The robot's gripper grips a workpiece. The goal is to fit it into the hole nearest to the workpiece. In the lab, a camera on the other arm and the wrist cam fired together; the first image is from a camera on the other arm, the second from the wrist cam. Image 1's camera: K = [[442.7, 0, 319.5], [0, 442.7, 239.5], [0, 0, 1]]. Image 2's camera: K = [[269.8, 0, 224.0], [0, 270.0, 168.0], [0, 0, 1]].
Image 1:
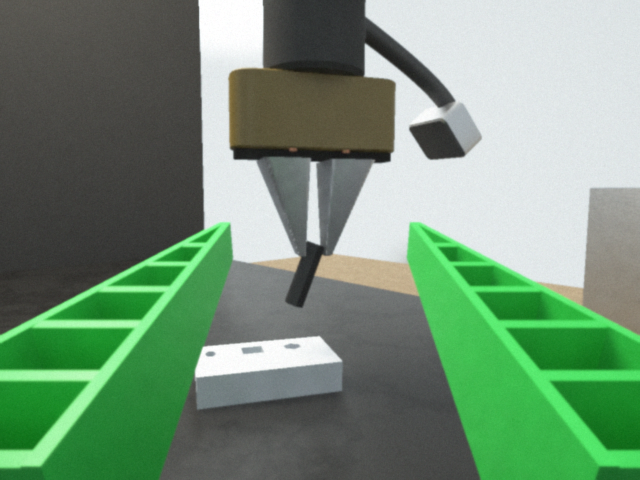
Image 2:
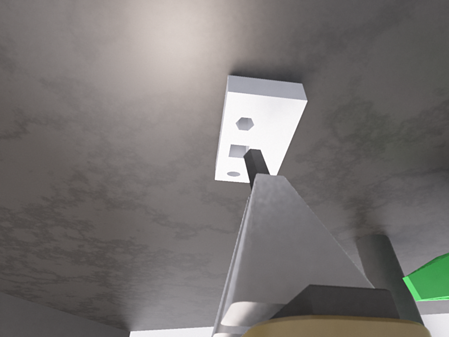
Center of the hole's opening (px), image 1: x=292, y=346
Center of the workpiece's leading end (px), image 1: x=293, y=304
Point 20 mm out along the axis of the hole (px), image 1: x=292, y=317
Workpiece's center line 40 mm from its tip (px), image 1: x=314, y=248
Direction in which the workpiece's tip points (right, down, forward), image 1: [-0.35, 0.94, 0.01]
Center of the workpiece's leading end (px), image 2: x=253, y=157
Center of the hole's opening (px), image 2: x=244, y=124
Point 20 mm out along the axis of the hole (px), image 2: x=245, y=144
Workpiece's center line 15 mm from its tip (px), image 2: x=257, y=169
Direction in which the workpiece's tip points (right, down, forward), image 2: [-0.05, -0.49, 0.87]
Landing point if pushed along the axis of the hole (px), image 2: x=251, y=124
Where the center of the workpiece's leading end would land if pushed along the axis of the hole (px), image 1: x=293, y=348
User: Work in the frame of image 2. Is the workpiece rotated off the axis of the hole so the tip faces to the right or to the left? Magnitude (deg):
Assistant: Left, 6°
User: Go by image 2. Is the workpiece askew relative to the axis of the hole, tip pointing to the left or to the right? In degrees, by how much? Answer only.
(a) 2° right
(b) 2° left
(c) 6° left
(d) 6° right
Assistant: c
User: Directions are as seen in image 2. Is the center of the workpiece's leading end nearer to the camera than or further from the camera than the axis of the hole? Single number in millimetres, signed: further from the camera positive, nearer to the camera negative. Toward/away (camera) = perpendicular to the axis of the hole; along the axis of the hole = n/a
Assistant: 1
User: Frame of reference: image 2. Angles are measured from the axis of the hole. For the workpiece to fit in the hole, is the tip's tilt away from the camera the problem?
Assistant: Yes
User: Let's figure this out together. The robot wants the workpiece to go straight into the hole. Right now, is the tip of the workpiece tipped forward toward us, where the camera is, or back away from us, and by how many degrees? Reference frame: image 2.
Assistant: Back away from us, 20 degrees.
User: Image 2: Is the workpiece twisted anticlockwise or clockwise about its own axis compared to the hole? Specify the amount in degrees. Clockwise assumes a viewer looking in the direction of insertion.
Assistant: Clockwise, 1°
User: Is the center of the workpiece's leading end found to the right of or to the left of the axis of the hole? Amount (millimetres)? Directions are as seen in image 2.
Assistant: Right, 4 mm
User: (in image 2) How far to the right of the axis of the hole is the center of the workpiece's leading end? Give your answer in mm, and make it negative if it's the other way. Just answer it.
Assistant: 4
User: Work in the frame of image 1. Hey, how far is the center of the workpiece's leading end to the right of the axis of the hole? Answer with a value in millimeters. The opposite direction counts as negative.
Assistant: 1
